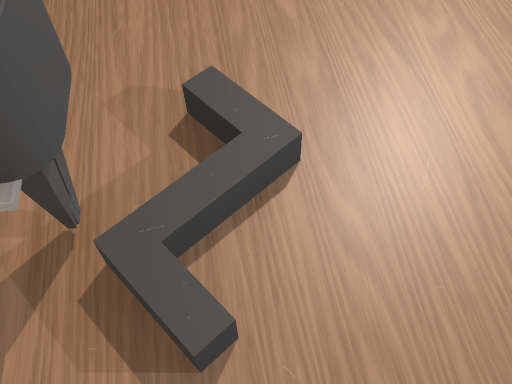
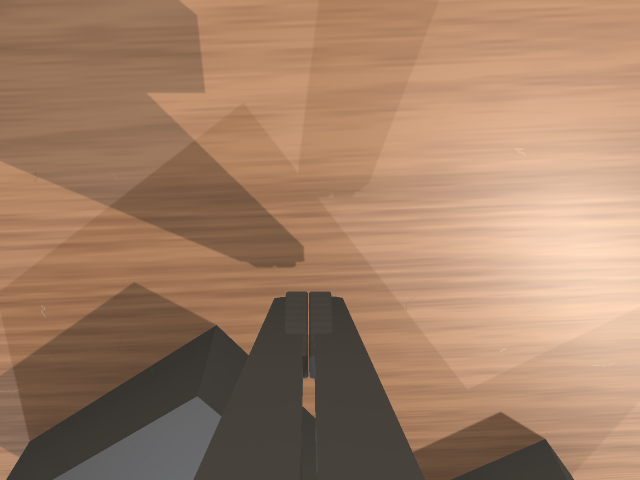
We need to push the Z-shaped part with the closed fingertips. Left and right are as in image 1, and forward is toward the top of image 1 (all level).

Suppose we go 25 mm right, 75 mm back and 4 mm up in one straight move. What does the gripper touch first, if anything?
Nothing
